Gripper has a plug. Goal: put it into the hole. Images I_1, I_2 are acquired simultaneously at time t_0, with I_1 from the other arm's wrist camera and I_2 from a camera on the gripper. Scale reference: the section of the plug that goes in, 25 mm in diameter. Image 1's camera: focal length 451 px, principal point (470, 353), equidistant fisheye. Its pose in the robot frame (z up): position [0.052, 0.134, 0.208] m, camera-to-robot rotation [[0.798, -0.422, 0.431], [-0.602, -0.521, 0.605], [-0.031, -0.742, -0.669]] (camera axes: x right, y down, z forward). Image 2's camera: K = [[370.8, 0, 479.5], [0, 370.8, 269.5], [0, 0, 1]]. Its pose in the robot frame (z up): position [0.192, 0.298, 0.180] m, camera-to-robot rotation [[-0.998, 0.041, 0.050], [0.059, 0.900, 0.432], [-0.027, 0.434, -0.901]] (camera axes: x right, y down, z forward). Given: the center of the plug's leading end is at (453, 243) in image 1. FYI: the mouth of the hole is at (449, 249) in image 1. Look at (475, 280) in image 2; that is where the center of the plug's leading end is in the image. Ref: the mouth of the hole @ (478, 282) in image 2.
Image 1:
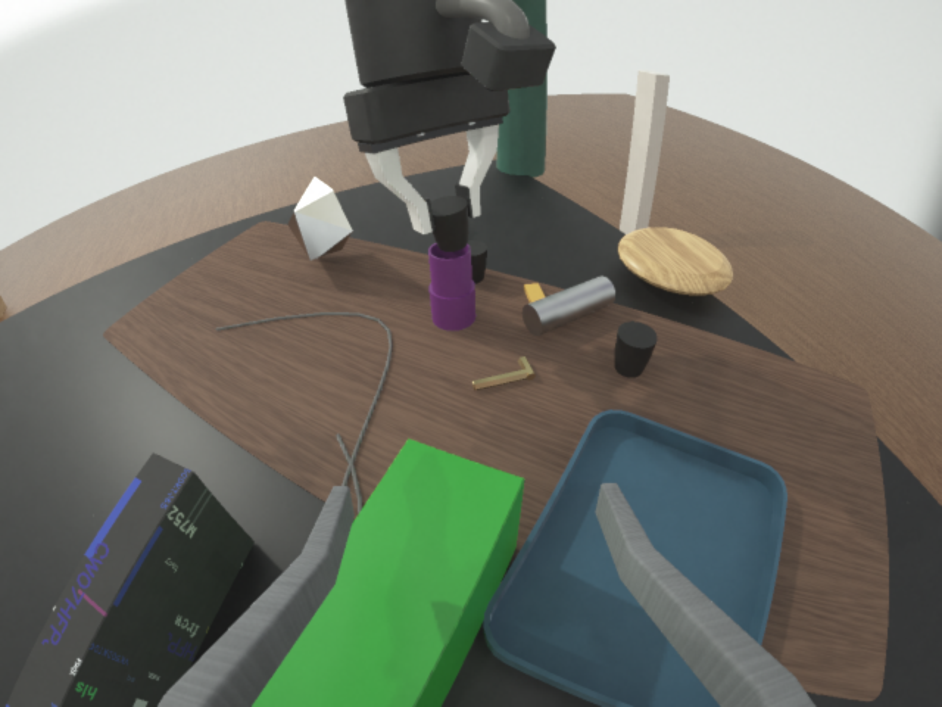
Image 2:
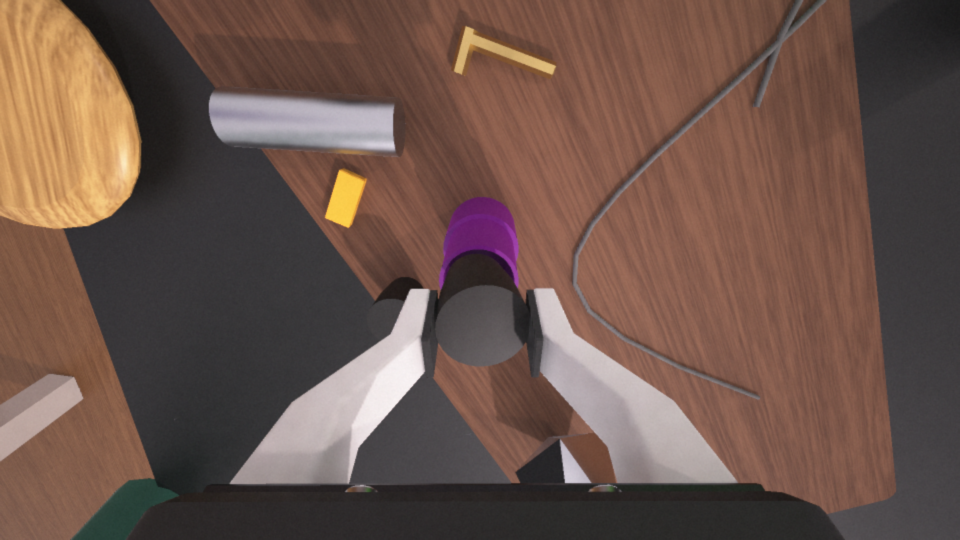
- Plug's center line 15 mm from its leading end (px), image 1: (449, 224)
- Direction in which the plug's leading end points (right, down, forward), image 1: [0.12, 0.69, 0.72]
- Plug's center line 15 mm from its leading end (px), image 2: (479, 302)
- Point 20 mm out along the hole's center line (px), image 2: (476, 311)
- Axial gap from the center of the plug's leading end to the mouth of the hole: 6 mm
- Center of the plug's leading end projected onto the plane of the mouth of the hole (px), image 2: (475, 273)
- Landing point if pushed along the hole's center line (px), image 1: (453, 251)
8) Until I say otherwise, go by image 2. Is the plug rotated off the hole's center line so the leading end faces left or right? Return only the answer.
Left
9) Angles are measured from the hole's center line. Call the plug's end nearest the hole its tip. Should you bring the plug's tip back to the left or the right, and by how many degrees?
The right, 7°
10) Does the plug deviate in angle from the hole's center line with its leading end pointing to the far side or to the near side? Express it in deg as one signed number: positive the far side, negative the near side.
+1
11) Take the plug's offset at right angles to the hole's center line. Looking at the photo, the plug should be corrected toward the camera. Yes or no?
No
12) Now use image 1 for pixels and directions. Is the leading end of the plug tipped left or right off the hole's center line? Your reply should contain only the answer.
Right
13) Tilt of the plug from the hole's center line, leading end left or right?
Right
